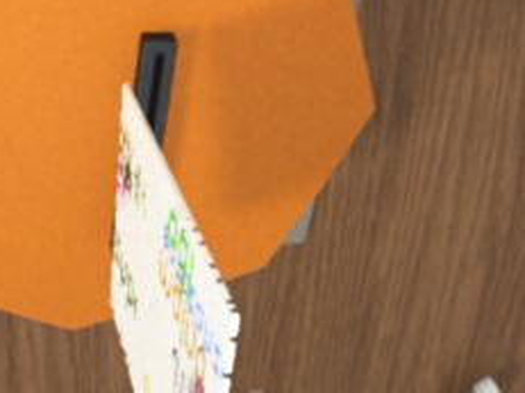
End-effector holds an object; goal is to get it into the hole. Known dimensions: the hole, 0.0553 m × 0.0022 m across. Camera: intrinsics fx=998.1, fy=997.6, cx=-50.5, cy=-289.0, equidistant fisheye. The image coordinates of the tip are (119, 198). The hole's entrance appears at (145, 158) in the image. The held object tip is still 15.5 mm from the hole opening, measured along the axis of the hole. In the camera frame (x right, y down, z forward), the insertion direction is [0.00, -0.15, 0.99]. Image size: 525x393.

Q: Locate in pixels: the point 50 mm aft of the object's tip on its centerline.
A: (164, 329)
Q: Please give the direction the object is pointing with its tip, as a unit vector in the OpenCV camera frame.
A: [0.00, 0.00, 1.00]
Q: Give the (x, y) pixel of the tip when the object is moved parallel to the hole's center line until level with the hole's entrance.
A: (108, 158)
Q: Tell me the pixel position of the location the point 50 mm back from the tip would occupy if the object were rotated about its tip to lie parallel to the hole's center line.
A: (161, 362)
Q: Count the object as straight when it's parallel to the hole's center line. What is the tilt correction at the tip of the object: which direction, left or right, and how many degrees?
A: Right, 2°
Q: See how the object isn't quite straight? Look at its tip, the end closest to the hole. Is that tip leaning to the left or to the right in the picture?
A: Left
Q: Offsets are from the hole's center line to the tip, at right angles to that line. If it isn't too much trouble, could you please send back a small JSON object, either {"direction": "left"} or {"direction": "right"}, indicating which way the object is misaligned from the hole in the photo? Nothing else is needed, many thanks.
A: {"direction": "left"}
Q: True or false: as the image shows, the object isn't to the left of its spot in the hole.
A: False
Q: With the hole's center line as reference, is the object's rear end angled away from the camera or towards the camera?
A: towards
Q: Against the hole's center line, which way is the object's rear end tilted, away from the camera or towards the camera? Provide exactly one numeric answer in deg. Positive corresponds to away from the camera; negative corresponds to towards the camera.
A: -9
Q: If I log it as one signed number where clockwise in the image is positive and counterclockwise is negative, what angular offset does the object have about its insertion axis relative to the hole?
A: -3°
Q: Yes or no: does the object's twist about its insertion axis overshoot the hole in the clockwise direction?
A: No
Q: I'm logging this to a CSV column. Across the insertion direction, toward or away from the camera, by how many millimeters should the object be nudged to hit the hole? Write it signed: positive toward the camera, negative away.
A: -3.0
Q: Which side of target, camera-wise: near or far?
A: Near.
